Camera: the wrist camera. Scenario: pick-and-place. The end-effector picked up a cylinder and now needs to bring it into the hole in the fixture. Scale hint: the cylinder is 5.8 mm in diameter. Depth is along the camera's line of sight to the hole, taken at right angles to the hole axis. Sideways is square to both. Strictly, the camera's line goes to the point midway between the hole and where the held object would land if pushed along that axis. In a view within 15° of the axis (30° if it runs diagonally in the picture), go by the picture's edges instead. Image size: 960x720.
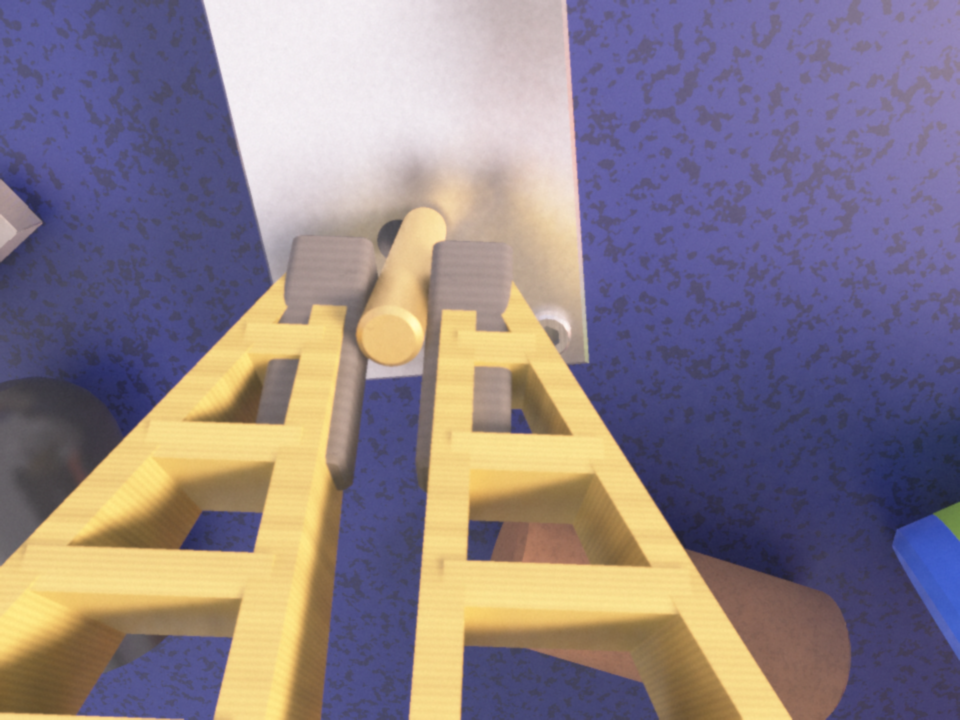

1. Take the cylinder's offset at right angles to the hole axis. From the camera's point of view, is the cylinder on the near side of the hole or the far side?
The near side.
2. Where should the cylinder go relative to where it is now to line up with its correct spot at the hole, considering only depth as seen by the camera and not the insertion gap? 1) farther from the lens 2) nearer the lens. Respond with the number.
1
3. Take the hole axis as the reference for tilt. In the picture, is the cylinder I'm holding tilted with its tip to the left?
Yes
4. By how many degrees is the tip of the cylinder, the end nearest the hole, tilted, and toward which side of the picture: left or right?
3° to the left
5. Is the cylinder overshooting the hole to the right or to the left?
right
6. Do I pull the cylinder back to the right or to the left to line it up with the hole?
left
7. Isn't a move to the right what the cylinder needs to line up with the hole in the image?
No
